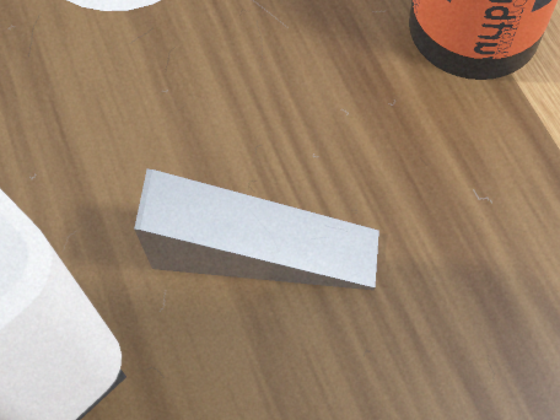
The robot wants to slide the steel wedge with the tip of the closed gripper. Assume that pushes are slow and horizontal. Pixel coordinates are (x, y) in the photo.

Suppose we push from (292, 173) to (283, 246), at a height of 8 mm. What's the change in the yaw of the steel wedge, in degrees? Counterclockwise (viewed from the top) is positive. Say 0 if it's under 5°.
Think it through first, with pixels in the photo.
In the photo, it goes mostly down.
The center of mass is at (232, 234). Projected to the push's height, it's at (233, 239).
The push's line passes right of the center of mass.
Pushing down, right of the center of mass, turns it clockwise.
Answer: -34
